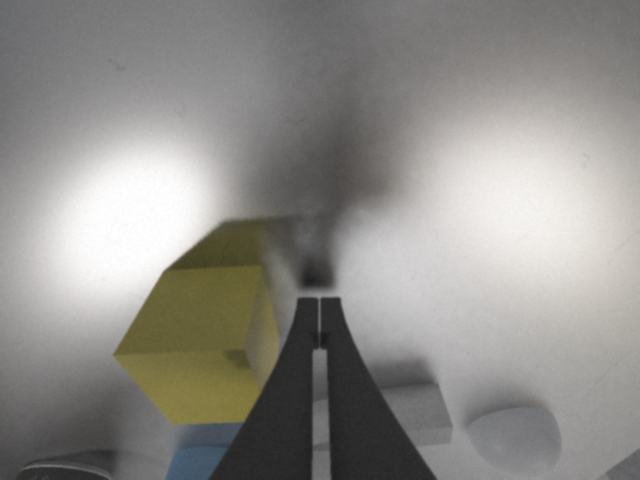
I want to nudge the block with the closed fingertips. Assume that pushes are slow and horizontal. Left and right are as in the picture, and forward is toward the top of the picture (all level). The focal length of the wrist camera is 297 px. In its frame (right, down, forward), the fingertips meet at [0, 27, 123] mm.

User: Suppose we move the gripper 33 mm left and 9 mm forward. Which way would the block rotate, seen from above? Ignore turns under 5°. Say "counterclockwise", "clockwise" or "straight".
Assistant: counterclockwise

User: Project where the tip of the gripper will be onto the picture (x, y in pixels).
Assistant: [236, 291]

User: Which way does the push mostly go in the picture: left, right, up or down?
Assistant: left

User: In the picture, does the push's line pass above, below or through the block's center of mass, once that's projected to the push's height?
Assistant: Above it
